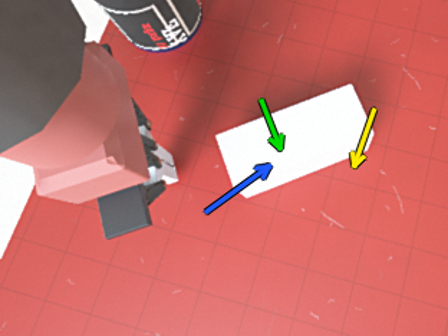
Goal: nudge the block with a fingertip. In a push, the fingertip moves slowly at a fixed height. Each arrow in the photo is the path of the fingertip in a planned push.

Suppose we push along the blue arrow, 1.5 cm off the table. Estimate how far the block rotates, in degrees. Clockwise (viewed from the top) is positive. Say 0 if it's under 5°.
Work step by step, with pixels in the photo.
The push goes from [206, 211] to [269, 166].
In the photo, it goes mostly right.
The center of mass is at [296, 143].
The push's line passes through the center of mass.
Pushing right, through the center of mass, slides it with almost no turn.
Answer: 0
